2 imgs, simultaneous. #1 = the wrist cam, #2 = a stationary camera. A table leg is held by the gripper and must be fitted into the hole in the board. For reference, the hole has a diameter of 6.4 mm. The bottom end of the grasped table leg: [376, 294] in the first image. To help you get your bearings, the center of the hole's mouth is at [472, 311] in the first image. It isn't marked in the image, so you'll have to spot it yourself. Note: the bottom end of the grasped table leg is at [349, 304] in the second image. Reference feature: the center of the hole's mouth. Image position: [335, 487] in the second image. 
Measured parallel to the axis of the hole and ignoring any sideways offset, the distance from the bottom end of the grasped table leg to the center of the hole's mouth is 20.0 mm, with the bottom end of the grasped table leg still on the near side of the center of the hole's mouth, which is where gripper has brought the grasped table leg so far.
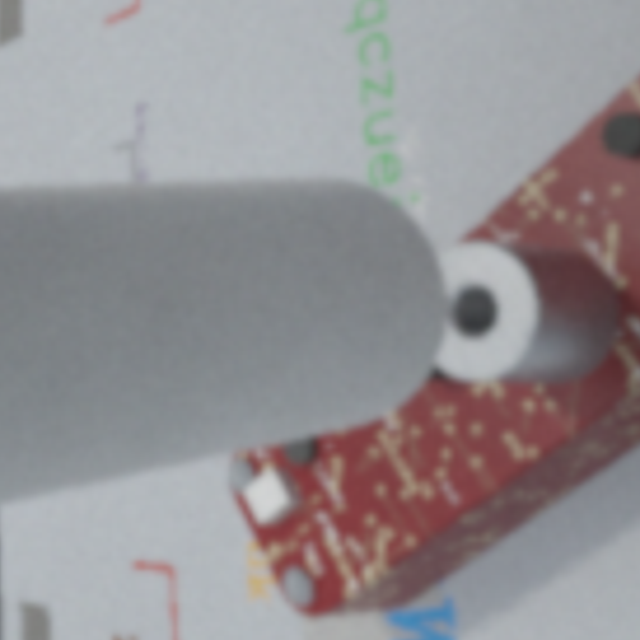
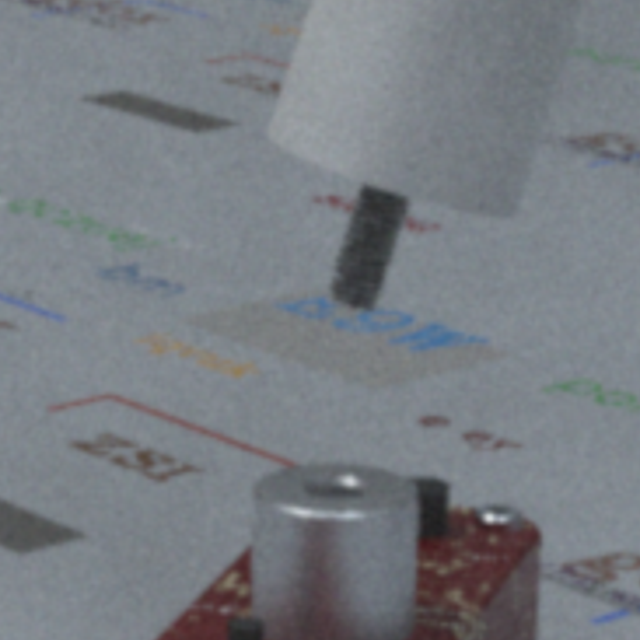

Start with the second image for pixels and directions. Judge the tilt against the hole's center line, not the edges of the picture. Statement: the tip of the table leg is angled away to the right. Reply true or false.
false
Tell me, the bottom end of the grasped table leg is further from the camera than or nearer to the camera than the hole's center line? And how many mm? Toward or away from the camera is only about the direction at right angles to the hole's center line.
Further, 2.4 mm
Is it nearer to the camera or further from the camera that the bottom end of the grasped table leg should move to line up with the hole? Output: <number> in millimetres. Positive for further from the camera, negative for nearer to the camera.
-2.4
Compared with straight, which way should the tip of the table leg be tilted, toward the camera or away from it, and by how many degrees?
Away from the camera, 6°
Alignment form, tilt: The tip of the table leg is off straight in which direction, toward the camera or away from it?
The tip is off straight by 6° toward the camera.
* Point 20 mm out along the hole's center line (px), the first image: [361, 306]
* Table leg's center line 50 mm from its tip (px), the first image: [144, 324]
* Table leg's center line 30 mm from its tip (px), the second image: [436, 39]
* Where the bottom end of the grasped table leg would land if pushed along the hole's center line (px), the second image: [344, 480]
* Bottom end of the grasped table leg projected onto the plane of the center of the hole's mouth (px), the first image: [488, 300]
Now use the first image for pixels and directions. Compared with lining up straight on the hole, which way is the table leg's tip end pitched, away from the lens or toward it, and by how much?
Away from the lens, 17°
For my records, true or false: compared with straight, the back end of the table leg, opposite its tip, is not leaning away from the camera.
True
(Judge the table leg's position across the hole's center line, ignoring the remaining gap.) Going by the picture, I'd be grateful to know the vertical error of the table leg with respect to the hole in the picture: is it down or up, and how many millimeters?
Up, 1.5 mm
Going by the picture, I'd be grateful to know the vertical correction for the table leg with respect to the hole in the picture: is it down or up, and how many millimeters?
Down, 1.5 mm
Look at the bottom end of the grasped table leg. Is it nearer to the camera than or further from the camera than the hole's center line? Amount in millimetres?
Nearer, 2.1 mm
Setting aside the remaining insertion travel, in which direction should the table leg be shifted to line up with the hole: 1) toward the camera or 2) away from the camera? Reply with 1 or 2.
2
